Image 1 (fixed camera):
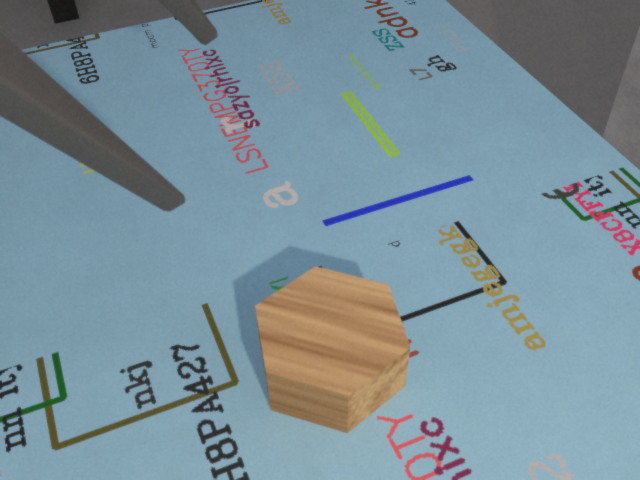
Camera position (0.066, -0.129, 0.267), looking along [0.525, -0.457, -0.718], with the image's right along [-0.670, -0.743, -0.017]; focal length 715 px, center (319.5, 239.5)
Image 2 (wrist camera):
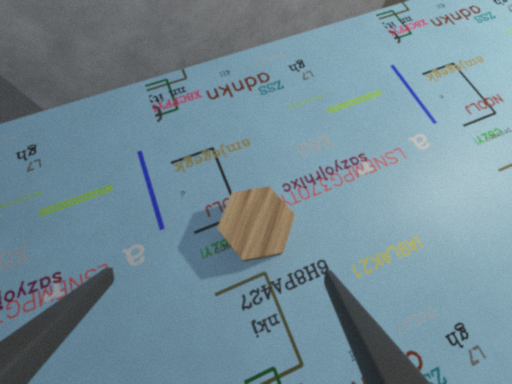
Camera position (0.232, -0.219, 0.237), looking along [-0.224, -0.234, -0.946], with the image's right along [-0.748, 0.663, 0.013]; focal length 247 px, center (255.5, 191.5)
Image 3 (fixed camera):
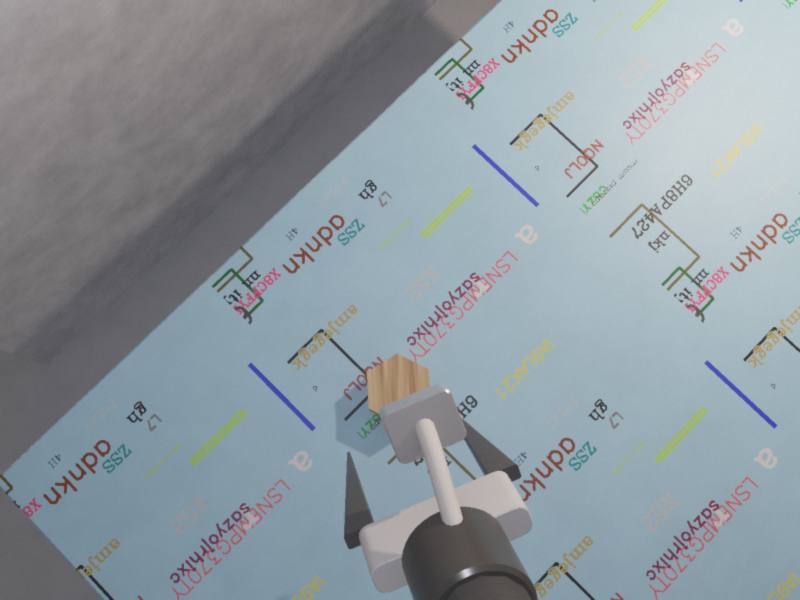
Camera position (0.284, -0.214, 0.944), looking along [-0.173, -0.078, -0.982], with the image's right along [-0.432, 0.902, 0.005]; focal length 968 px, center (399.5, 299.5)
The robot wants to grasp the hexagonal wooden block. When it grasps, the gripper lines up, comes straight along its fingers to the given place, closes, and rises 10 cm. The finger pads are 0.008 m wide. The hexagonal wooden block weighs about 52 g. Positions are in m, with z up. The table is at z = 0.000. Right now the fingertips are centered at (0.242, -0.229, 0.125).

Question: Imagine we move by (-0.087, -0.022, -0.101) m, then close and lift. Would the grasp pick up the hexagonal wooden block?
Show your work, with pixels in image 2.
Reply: Open fingertips: (243, 189) and (341, 191)
Their height above the table: 0.024 m
Way in: a finger hits the hexagonal wooden block at (242, 195).
Answer: No

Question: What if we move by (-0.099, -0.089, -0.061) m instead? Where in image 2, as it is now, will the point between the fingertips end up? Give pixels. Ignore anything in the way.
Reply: (254, 108)

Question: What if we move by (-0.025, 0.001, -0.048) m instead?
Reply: (260, 249)
